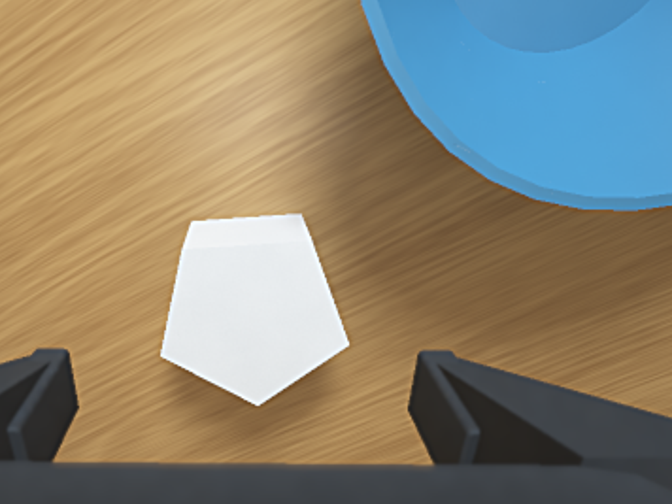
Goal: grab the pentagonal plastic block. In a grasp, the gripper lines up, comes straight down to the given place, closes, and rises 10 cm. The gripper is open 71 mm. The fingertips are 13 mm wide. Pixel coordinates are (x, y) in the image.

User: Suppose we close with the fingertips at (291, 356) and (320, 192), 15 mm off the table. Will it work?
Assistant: No.
